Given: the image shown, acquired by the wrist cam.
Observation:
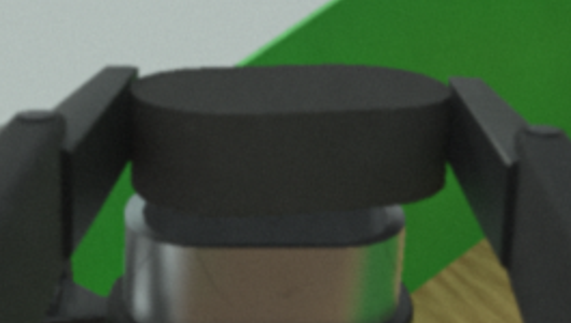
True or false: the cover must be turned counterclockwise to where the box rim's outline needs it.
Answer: False
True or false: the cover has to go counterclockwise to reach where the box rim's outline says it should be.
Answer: False.
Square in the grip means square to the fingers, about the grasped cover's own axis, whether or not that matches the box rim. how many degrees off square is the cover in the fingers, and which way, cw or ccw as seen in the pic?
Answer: 16° ccw
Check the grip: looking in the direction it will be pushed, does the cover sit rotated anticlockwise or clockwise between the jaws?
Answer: It sits rotated anticlockwise between the jaws.
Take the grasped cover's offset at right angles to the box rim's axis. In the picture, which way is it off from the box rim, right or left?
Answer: right
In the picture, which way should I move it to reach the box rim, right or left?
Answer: left
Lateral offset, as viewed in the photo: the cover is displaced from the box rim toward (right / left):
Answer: Right
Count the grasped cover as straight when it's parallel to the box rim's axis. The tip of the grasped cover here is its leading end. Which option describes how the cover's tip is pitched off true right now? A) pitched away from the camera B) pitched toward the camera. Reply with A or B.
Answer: B
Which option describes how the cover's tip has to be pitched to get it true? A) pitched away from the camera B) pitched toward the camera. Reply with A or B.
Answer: A
